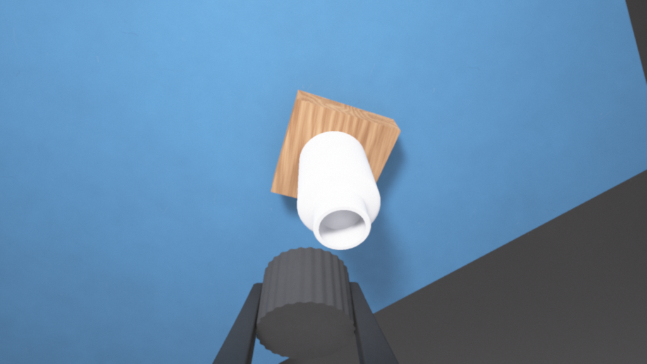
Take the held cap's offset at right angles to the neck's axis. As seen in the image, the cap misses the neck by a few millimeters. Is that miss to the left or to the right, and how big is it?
To the left, 18.4 mm
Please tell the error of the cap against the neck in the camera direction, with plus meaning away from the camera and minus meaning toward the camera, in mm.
-2.5 mm
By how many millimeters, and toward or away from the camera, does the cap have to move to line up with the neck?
2.5 mm away from the camera.
